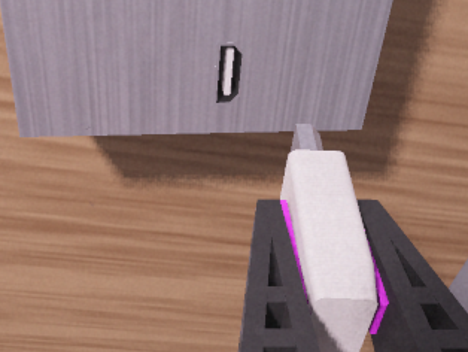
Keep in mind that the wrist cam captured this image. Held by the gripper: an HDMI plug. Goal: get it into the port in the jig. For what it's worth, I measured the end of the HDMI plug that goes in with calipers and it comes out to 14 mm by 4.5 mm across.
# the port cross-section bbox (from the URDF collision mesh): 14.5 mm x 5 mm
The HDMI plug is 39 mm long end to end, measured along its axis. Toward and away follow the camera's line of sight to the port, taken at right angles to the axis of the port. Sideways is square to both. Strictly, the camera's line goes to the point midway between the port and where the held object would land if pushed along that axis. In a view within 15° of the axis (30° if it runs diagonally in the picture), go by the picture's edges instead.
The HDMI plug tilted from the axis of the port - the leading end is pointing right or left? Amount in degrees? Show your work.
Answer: Leading end at (302, 153)
30 mm back along its center line: (326, 281)
If it were straight, that would be at (346, 270)
The difference has a component of 22.1 px left
At about 6.87 px/mm, that's 22.1 / 6.87 = 3.2 mm
Its tail end leans asin(3.2 / 30) = 6° that way, so its leading end points right
=> Right, 6°
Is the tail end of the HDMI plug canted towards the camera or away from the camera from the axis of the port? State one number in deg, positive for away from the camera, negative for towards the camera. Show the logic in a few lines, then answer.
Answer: If it were straight, the HDMI plug would be seen about 38° from end-on
It's seen about 41° from end-on
Its tail end leans 41 - 38 = 3° away from the camera, so its leading end points towards the camera
=> 3
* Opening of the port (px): (229, 74)
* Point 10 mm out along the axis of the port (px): (235, 97)
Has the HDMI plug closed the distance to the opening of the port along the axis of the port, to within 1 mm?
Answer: No
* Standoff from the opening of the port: 34.2 mm
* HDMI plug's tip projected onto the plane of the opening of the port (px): (268, 65)
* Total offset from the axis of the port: 9.0 mm
